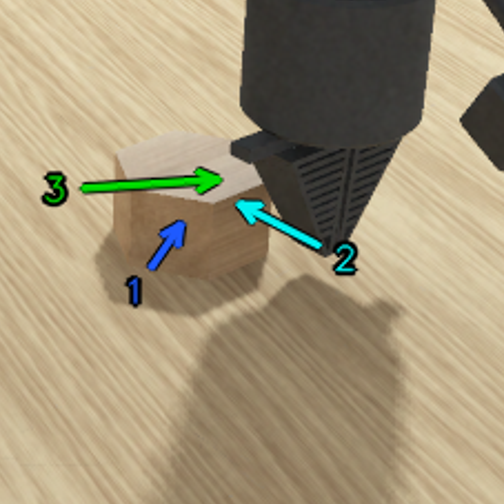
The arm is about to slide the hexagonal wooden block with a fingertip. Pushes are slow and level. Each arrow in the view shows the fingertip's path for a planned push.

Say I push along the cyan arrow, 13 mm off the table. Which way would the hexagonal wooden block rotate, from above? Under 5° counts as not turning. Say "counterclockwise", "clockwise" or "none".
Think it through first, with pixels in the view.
The push goes from [318, 245] to [240, 204].
In the view, it goes mostly left.
The center of mass is at [191, 203]. Projected to the push's height, it's at [190, 213].
The push's line passes above the center of mass.
Pushing left, above the center of mass, turns it counterclockwise.
Answer: counterclockwise
